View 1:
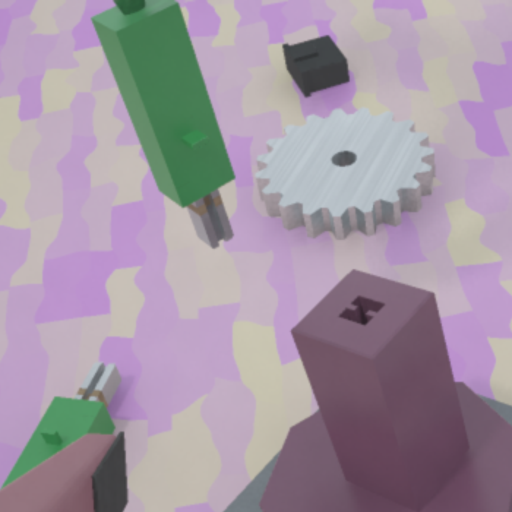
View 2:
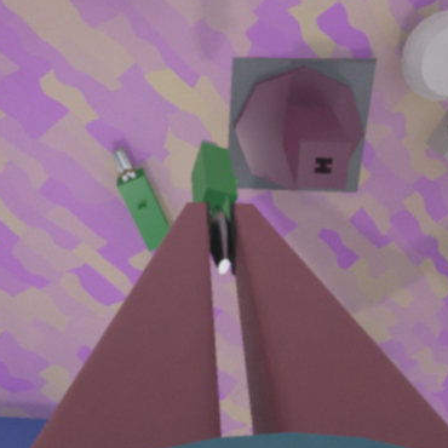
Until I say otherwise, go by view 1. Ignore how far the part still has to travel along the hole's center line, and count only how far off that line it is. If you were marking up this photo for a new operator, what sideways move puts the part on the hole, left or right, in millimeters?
Right, 20.9 mm
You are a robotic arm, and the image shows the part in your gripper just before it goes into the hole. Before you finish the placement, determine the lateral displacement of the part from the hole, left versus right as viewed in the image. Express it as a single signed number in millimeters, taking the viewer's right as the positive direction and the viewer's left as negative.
-20.9 mm
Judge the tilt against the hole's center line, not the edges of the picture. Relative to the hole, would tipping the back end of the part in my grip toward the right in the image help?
No
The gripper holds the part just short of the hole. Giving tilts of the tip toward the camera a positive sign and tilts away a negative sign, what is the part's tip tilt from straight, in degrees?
-2.5°
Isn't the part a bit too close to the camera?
No
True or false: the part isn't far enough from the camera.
False
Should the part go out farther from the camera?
No
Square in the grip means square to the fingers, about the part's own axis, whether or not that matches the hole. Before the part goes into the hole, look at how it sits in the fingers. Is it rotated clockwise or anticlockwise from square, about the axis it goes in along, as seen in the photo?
It's rotated clockwise from square.
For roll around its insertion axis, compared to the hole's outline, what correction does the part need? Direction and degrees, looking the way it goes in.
Counterclockwise 14.5°
